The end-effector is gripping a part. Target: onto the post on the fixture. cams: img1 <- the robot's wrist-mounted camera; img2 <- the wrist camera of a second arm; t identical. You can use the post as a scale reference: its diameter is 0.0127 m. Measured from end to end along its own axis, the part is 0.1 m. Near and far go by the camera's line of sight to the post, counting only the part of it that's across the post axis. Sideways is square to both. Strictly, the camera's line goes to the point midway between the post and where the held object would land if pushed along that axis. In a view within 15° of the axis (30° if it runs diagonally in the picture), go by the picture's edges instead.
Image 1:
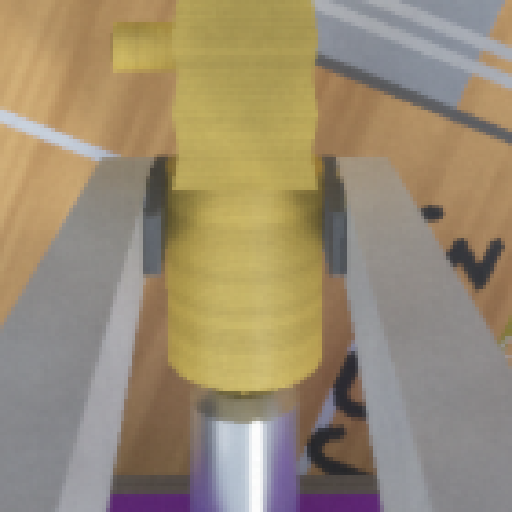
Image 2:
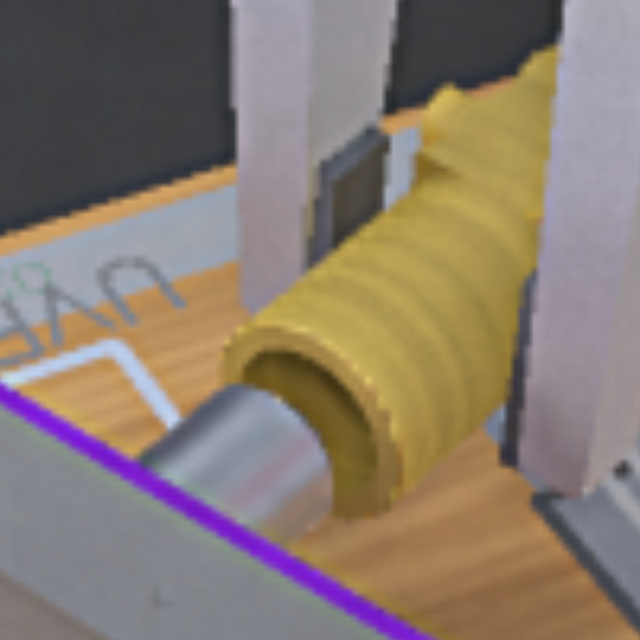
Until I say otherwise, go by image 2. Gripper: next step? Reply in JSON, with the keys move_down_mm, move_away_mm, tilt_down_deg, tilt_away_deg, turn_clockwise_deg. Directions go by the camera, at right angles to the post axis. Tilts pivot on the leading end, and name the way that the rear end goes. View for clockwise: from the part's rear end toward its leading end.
{"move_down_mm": -0.1, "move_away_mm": 0.0, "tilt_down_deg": 0, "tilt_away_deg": 0, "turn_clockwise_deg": 0}
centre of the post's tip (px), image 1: [244, 379]
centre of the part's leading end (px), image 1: [244, 355]
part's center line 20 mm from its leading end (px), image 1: [244, 191]
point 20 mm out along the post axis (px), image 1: [244, 216]
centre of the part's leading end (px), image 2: [308, 423]
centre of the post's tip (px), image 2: [283, 443]
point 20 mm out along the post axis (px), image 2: [437, 312]
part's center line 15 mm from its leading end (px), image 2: [423, 325]
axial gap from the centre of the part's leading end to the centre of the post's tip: 3.0 mm
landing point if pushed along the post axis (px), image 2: [284, 443]
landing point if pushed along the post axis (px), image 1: [244, 379]
